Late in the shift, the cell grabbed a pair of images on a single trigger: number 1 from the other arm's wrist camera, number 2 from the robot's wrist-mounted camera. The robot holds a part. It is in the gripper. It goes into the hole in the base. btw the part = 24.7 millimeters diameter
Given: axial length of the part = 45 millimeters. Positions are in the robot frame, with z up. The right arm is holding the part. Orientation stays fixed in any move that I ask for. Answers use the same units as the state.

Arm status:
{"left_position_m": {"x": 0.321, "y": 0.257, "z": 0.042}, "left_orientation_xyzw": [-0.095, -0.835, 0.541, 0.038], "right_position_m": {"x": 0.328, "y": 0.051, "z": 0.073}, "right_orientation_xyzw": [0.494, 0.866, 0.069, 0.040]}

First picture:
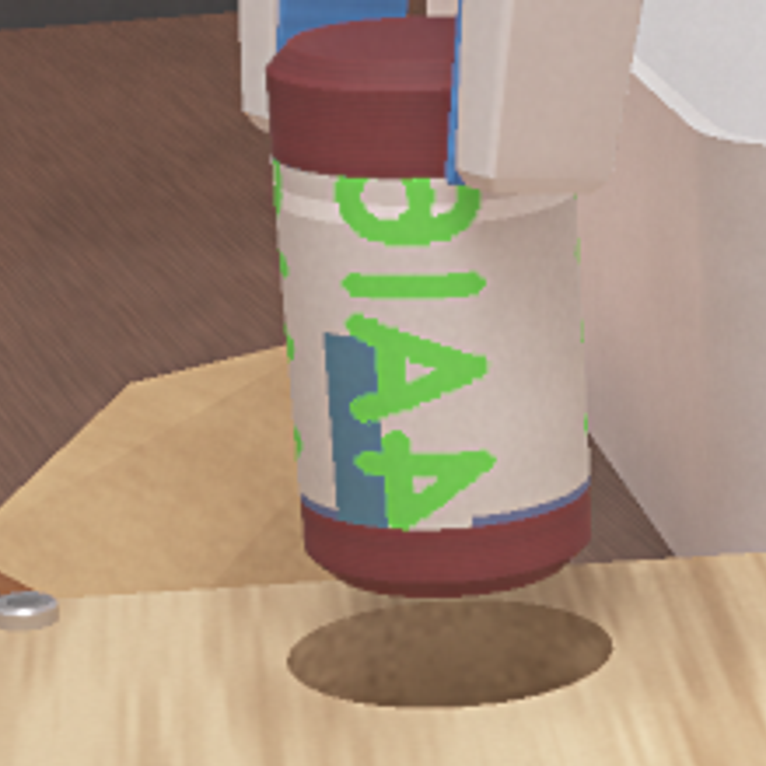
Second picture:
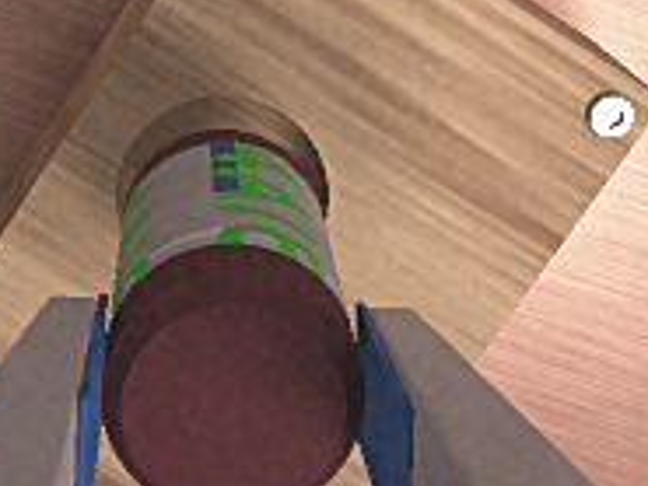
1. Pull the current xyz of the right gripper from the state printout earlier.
{"x": 0.328, "y": 0.051, "z": 0.073}
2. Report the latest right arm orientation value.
[0.494, 0.866, 0.069, 0.040]
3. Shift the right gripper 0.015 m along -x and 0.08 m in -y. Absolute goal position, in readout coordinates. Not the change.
{"x": 0.313, "y": -0.029, "z": 0.073}
